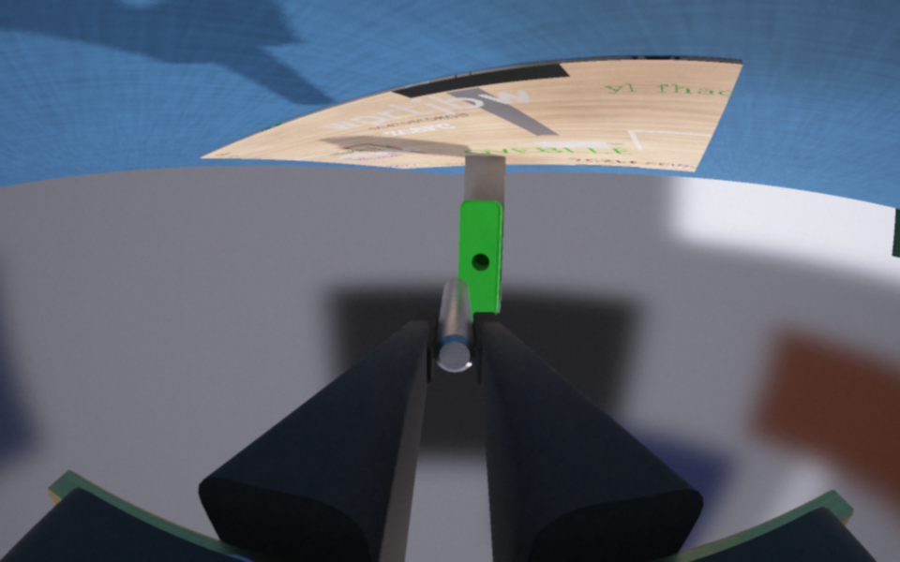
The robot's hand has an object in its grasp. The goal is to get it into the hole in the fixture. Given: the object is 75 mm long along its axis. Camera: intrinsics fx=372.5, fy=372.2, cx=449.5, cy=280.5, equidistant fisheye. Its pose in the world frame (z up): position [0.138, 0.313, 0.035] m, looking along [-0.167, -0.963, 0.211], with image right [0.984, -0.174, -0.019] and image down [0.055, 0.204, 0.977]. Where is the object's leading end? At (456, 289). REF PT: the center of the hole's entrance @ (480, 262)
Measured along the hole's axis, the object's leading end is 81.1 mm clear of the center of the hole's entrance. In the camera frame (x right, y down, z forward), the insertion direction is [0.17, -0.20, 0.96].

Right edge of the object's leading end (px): (465, 289)
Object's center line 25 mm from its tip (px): (455, 304)
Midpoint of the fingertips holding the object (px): (455, 326)
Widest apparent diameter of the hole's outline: 18 px
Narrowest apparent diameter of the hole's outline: 18 px
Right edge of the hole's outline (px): (489, 262)
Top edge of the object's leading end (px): (456, 280)
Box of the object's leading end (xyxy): [447, 280, 465, 297]
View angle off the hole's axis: 10.5°
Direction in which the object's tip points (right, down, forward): [0.02, -0.22, 0.98]
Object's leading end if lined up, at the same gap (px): (463, 289)
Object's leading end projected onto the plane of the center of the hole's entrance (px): (475, 261)

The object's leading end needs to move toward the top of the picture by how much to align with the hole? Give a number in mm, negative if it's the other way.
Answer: -0.1

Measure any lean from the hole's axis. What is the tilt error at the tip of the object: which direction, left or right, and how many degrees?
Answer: Left, 8.8°

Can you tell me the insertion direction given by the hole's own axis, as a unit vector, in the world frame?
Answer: [0.00, -1.00, 0.00]

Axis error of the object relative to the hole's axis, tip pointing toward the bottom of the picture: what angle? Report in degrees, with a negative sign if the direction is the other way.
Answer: -0.7
